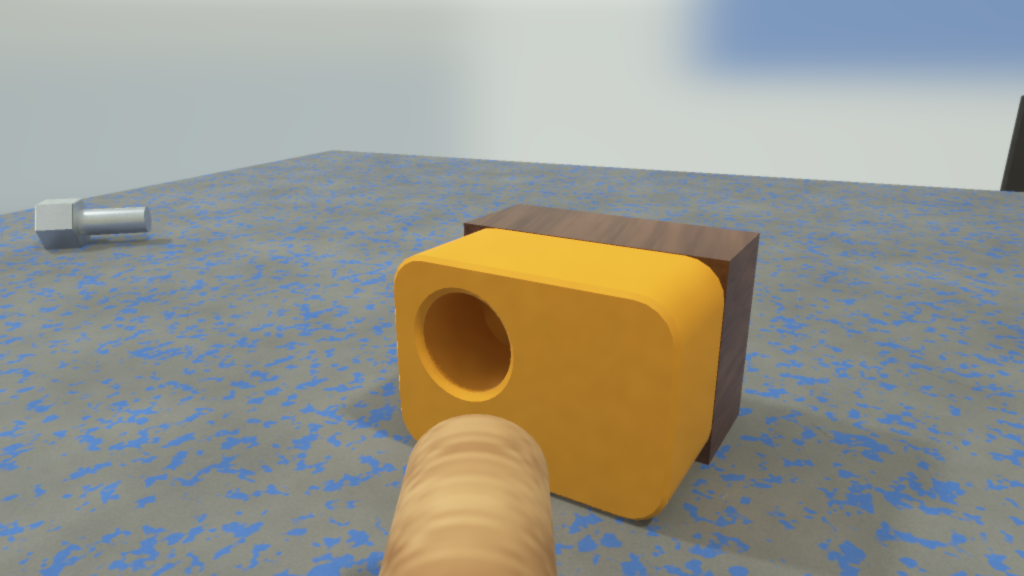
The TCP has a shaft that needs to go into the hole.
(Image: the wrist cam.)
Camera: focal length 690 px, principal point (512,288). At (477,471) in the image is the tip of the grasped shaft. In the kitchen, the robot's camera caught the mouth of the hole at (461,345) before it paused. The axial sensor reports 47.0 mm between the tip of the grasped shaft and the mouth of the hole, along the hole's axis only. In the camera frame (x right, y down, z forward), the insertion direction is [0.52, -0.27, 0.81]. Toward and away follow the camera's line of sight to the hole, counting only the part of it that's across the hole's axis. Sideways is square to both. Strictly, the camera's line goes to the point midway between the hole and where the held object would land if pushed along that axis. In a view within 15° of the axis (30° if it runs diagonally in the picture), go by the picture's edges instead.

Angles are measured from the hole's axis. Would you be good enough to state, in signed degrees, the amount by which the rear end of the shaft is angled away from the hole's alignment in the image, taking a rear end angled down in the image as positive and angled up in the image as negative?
+20°

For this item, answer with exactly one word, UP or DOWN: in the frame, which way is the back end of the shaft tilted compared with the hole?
DOWN

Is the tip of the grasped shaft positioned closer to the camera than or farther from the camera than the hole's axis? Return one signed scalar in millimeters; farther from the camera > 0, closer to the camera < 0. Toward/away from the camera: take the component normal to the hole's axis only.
-26

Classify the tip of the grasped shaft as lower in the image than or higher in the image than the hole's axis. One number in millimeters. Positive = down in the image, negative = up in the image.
27

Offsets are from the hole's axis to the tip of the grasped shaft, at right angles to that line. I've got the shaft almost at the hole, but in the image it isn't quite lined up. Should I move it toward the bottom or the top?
top

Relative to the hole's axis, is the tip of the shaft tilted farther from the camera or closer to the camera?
Farther

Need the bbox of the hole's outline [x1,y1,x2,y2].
[419, 294, 506, 394]

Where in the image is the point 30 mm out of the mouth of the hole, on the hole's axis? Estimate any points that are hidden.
(392,386)

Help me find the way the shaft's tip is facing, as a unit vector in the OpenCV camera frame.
[0.00, -0.31, 0.95]

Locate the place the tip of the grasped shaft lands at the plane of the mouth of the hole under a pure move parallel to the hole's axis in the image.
(578,383)

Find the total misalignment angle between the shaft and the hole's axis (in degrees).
31
